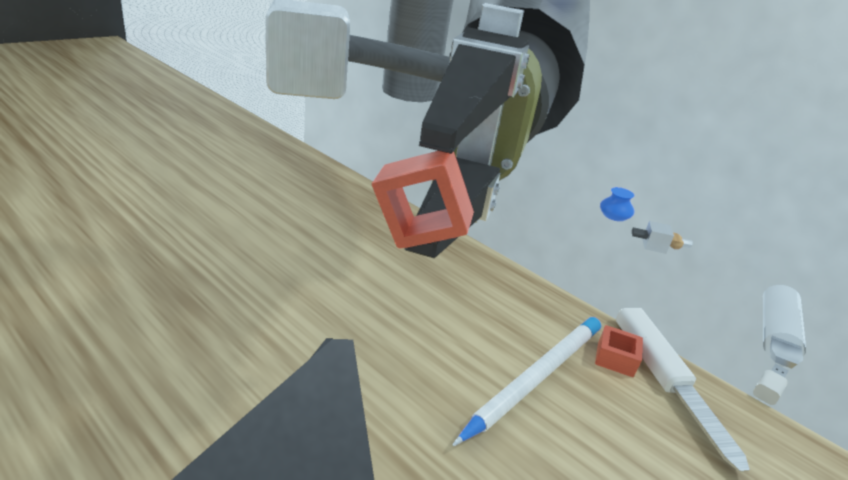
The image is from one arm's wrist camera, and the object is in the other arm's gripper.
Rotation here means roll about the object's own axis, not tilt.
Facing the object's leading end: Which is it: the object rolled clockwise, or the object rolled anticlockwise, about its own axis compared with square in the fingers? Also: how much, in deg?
27° anticlockwise

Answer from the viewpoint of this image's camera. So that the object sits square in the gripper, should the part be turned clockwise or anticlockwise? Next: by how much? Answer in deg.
27° clockwise

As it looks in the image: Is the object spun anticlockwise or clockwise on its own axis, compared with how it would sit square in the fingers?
anticlockwise
